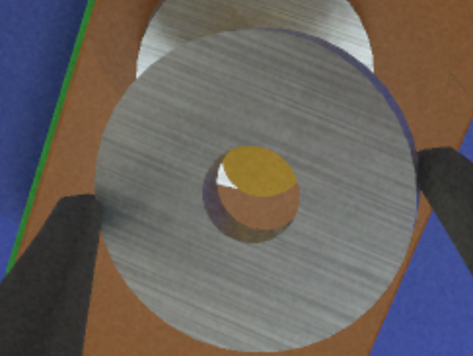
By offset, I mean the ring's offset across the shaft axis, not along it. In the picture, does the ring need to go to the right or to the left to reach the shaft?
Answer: It needs to go to the right.

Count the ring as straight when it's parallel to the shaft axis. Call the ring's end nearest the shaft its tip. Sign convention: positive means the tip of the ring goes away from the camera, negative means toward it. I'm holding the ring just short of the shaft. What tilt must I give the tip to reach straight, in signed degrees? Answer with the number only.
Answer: -12.6

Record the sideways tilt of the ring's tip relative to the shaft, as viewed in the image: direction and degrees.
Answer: Right, 11.1°
